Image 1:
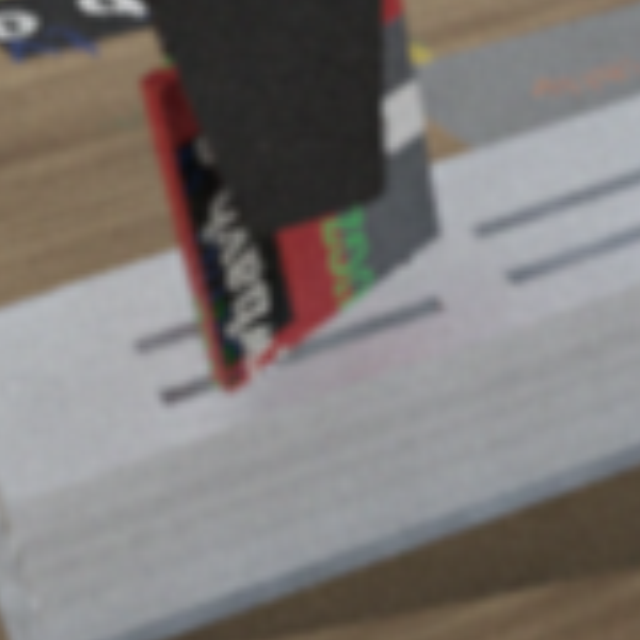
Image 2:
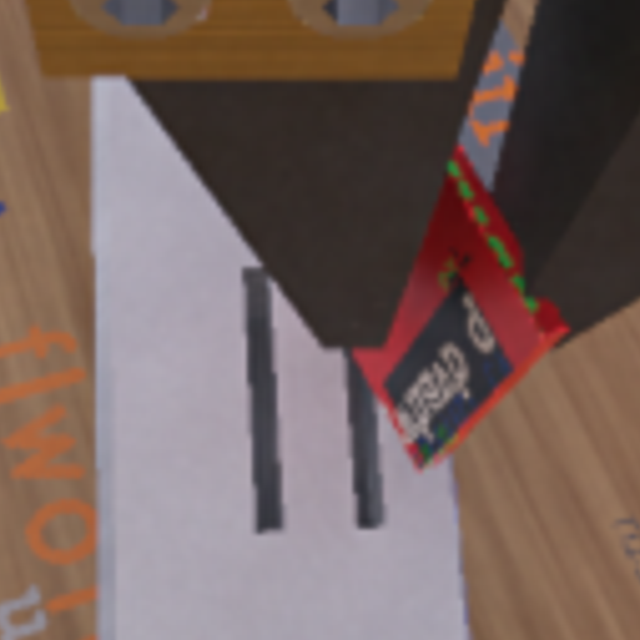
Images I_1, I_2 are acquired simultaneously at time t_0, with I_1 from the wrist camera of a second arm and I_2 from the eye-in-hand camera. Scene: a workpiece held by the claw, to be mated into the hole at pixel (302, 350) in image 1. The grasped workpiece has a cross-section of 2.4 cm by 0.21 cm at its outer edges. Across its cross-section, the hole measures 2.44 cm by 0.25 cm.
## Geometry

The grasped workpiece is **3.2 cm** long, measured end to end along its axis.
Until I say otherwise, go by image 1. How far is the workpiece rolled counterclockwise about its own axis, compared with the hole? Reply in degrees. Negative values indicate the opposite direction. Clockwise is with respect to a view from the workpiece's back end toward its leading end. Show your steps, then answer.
Across its leading end, its midline runs from [221, 391] to [433, 232]
Matched to the hole, that would run from [191, 358] to [466, 262]
So it's rolled about 24° counterclockwise
So: 24
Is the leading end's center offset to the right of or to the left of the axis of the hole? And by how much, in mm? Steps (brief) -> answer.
Leading end at [330, 309], hole at [302, 350]
Gap along the axis ≈ 3.0 mm
Pushed straight in, it lands at [337, 339]
Its miss has a component of 36.5 px right
Scale that way ≈ 12.2 px/mm
Offset = 36.5 / 12.2 = 3.0 mm
So: Right, 3.0 mm
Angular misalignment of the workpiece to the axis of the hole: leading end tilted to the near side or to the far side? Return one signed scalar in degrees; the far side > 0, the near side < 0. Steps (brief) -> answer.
If it were straight, the workpiece would be seen about 57° from end-on
It's seen about 48° from end-on
Its back end leans 57 - 48 = 9° to the near side, so its leading end points to the far side
So: 9
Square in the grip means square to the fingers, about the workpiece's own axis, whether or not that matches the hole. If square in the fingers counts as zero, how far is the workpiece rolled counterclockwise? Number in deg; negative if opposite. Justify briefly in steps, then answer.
Across its leading end, its midline runs from [221, 391] to [433, 232]
Square in the fingers, that would run from [189, 354] to [468, 266]
So it's rolled about 27° counterclockwise
So: 27
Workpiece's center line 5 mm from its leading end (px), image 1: [321, 265]
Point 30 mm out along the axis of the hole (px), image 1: [225, 37]
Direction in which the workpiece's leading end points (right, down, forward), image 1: [0.09, 0.78, 0.62]
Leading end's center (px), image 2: [361, 346]
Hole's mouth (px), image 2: [360, 390]
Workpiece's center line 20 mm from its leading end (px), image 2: [422, 253]
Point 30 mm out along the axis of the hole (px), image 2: [389, 251]
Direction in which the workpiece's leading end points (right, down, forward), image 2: [-0.16, 0.39, 0.91]
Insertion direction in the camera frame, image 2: [0.00, 0.39, 0.92]
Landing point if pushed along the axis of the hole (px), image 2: [359, 358]
